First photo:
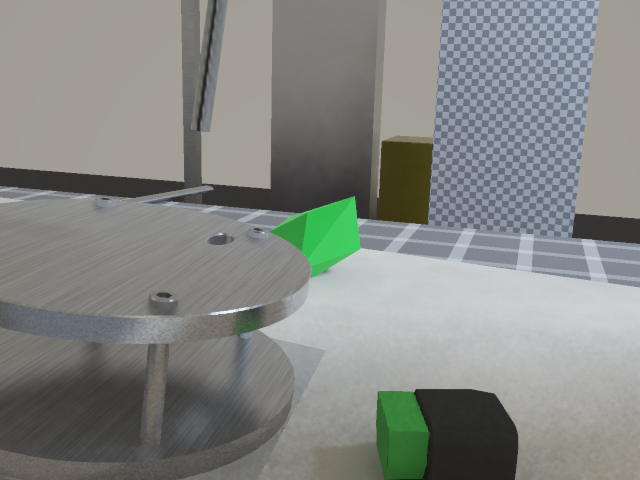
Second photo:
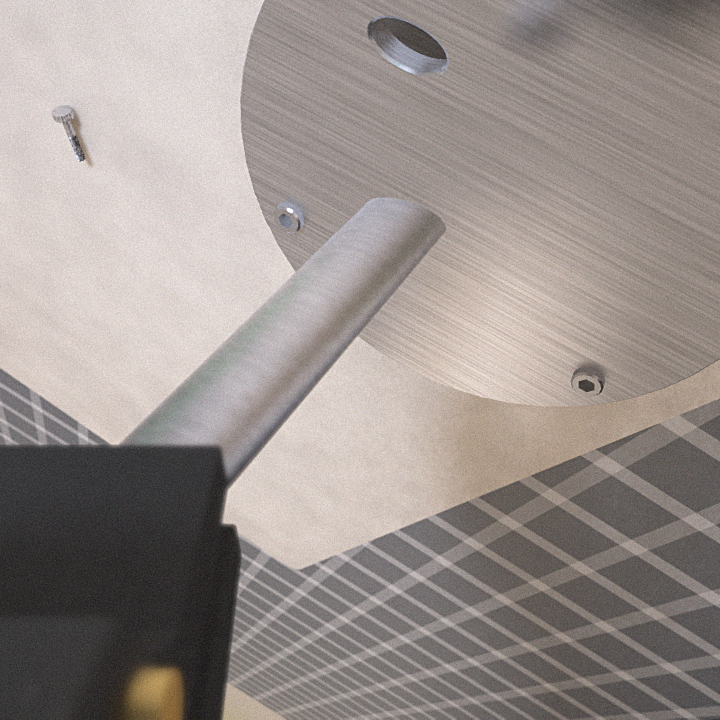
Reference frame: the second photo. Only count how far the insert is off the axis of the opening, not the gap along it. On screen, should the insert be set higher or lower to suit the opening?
higher
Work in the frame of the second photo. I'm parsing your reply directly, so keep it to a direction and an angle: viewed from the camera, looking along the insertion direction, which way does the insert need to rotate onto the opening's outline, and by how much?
clockwise 18°
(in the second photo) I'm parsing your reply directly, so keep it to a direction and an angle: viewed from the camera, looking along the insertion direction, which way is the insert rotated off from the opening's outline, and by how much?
counterclockwise 18°
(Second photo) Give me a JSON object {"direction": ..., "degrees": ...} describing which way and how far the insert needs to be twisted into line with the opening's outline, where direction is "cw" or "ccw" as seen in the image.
{"direction": "cw", "degrees": 18}
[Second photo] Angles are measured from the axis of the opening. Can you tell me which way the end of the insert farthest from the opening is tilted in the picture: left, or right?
Left
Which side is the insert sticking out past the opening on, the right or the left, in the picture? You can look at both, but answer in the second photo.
right
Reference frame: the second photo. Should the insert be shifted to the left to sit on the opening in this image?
Yes
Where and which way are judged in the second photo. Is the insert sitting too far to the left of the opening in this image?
No
